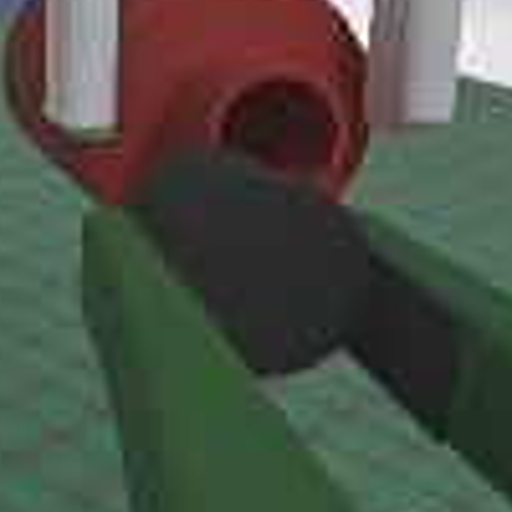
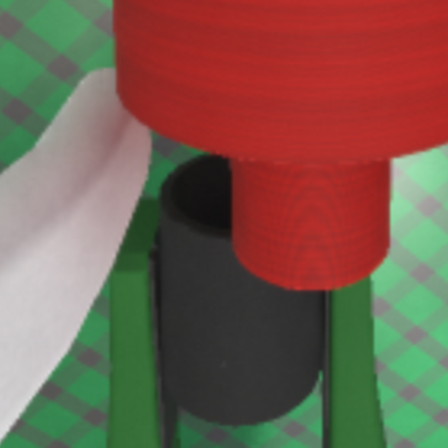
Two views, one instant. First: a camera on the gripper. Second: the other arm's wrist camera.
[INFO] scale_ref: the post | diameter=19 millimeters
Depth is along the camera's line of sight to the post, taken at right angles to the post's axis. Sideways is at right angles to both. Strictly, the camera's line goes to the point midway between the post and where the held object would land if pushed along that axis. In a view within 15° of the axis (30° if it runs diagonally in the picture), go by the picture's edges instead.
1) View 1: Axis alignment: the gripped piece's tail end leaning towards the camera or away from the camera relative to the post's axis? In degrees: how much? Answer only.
towards, 1 deg
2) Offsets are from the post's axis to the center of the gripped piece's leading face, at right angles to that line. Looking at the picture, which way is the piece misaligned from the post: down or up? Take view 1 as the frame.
Down
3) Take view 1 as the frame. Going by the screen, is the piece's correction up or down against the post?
The correction is up on the screen.
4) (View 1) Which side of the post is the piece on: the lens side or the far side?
the lens side
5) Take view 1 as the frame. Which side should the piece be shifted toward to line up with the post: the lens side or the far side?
the far side
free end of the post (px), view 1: (277, 136)
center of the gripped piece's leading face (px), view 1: (202, 229)
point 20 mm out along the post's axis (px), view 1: (339, 162)
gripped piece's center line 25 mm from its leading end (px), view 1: (265, 277)
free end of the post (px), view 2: (311, 239)
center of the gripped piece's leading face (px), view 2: (243, 187)
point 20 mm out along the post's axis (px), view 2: (310, 383)
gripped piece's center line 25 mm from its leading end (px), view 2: (242, 347)
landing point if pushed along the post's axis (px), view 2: (243, 184)
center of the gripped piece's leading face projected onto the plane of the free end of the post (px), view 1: (201, 228)
